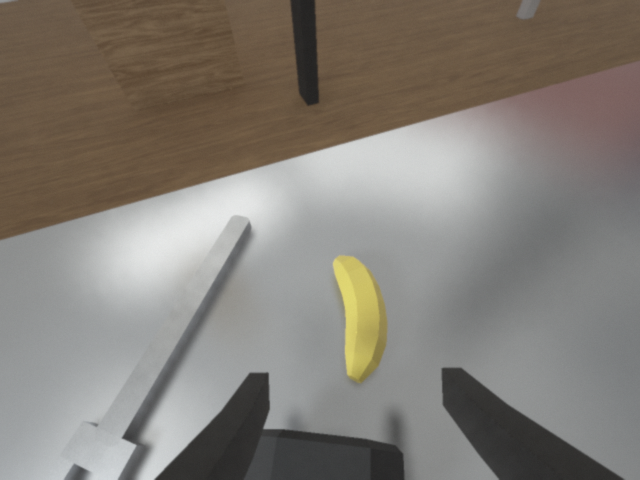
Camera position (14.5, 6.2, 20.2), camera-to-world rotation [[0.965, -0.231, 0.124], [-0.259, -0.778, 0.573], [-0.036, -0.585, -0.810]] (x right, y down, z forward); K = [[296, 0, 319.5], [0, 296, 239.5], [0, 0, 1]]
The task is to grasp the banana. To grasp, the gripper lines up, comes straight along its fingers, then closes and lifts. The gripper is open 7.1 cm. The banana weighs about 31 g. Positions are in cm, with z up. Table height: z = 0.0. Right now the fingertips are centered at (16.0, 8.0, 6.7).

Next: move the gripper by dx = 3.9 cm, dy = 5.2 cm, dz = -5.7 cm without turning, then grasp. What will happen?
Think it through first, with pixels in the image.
Open fingertips: (328, 306) and (431, 303)
Their height above the table: 1.0 cm
Way in: clear.
The fingers overlap it by 2.2 cm from their tips.
Width at the pads: 2.7 cm
Once gripped, the pads press on it head-on.
Weight: about 31 g
Center of mass: (360, 306)
The pads can hold that.
Answer: It's held firmly, and lifts cleanly.
